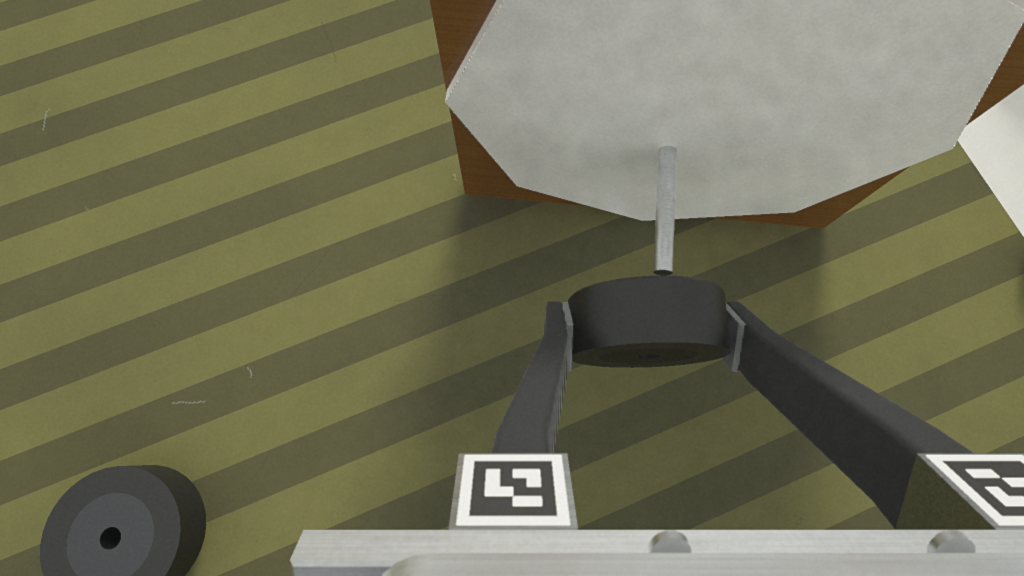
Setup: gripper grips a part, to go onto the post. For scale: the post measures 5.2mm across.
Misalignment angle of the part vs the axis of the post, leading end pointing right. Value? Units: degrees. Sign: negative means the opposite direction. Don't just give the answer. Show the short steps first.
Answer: Leading end at (643, 296)
10 mm back along its center line: (646, 332)
If it were straight, that would be at (642, 332)
The difference has a component of 4.1 px right
At about 3.82 px/mm, that's 4.1 / 3.82 = 1.1 mm
Its rear end leans asin(1.1 / 10) = 6° that way, so its leading end points left
Final answer: -6

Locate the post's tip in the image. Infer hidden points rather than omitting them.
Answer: (663, 272)

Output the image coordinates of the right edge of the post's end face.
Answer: (672, 272)

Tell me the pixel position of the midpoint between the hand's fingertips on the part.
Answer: (641, 324)

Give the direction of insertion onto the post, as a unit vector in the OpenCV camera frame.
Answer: [0.10, -0.96, 0.27]

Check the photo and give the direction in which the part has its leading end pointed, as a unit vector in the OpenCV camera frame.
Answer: [-0.01, -0.96, 0.27]

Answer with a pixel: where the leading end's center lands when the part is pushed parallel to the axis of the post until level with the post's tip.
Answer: (644, 273)
